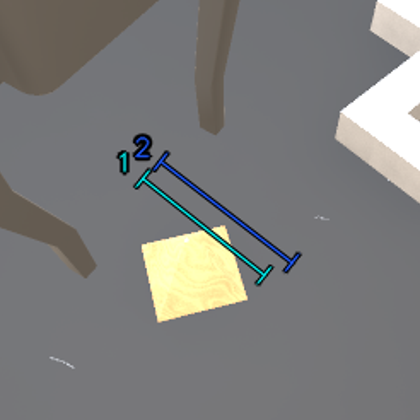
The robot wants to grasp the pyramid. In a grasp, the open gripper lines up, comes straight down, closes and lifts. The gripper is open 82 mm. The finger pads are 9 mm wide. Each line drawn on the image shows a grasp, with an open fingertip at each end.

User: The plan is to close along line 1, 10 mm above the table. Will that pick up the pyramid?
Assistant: No.
